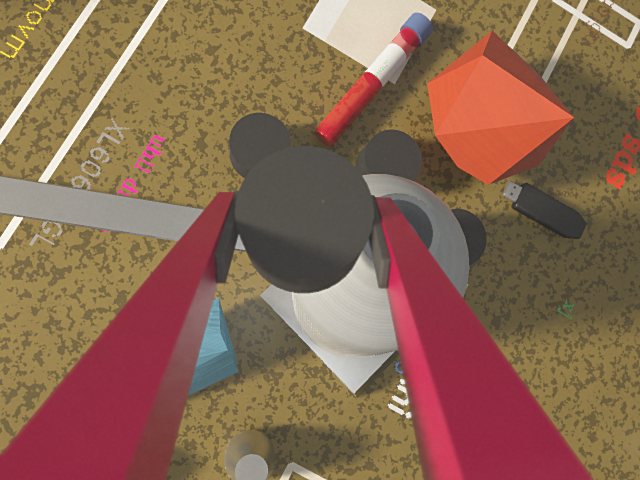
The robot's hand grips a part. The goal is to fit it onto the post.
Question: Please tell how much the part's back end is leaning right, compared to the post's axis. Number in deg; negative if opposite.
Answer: 0.0
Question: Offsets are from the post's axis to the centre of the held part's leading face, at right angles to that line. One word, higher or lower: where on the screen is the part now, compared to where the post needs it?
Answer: lower
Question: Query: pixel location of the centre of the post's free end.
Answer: [399, 231]
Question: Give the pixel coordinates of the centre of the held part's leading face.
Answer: [303, 235]
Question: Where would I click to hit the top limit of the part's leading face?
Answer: [304, 179]
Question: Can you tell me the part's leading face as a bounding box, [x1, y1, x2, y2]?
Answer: [245, 179, 362, 293]
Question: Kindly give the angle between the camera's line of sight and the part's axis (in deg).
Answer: 13.9
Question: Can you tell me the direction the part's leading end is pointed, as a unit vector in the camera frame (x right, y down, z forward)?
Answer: [-0.04, 0.23, 0.97]
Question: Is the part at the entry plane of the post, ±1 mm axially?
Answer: No
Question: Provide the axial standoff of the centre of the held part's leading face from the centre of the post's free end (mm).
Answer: 10.6
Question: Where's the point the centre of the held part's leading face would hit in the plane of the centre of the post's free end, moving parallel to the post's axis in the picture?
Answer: [303, 245]
